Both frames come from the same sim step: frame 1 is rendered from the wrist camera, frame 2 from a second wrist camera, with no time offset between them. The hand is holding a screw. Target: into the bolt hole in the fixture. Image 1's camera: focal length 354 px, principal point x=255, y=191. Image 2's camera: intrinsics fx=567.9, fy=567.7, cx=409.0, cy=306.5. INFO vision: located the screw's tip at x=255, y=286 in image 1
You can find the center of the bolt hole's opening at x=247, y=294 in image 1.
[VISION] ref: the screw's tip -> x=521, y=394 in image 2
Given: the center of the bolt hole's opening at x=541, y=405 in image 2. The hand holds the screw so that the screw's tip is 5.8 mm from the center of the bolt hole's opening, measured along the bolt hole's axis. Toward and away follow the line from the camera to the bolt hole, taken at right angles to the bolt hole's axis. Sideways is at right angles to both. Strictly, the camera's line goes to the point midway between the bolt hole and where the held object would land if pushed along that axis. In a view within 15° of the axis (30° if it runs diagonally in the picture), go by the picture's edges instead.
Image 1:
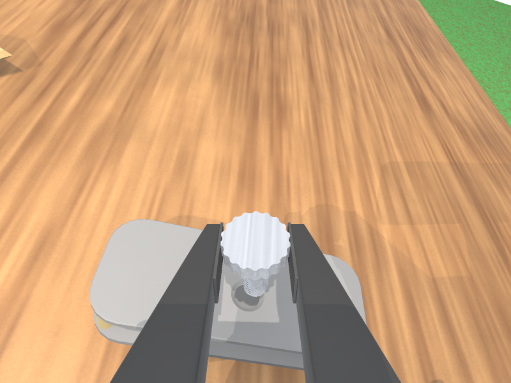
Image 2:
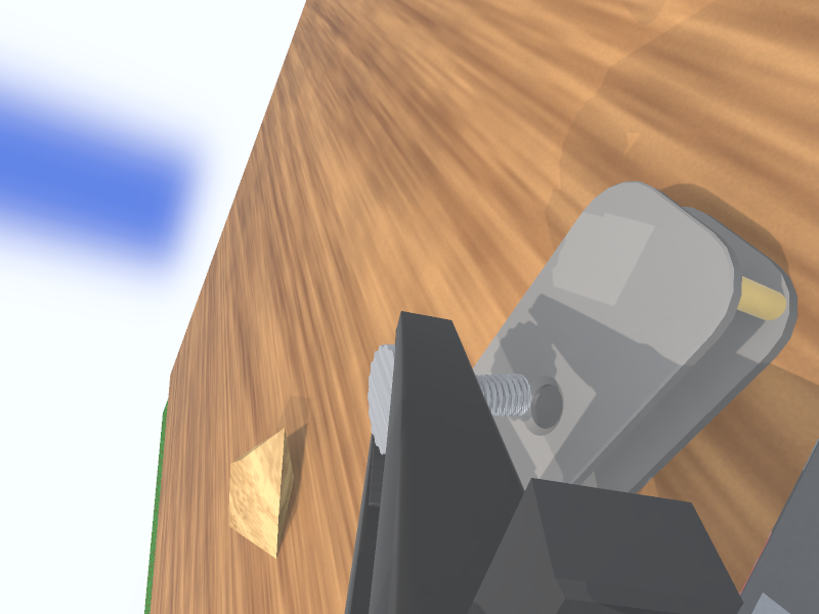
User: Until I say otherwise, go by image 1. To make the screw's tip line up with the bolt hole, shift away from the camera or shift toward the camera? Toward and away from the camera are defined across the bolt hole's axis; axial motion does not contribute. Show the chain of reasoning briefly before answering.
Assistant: Image 1: tip at x=255, y=286, bolt hole at x=247, y=294
Image 2: tip at x=521, y=394, bolt hole at x=541, y=405
Let g be the gap along the axis, d the offset away from image 1's camera, and s the offset to the right in image 1
s ≈ 0.8 mm
In image 1 it looks 3.6 mm out along the axis: 0.48 g + 0.88 d - 0.01 s = 3.6
In image 2 it looks 4.1 mm out along the axis: 0.73 g + 0.33 d - 0.6 s = 4.1
Solving: g = 5.9 mm, d = 0.9 mm
Final answer: Toward
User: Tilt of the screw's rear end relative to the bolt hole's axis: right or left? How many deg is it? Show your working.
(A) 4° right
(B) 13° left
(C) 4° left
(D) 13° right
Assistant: Tip at x=255, y=286
20 mm back along its center line: x=255, y=253
If it were straight, that would be at x=272, y=254
The difference has a component of 15.6 px left
At about 3.49 px/mm, that's 15.6 / 3.49 = 4.5 mm
Its rear end leans asin(4.5 / 20) = 13° that way, so its tip points right
Final answer: B
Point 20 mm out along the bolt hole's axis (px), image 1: x=263, y=265
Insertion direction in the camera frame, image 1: [-0.25, 0.64, 0.72]
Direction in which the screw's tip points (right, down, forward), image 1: [0.00, 0.67, 0.75]
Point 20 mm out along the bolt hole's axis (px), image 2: x=458, y=388
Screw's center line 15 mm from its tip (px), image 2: x=449, y=397
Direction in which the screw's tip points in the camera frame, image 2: [0.94, 0.02, 0.35]
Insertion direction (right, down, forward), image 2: [0.85, 0.23, 0.47]
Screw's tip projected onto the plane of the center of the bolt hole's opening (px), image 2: x=543, y=399
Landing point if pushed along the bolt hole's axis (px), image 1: x=251, y=293
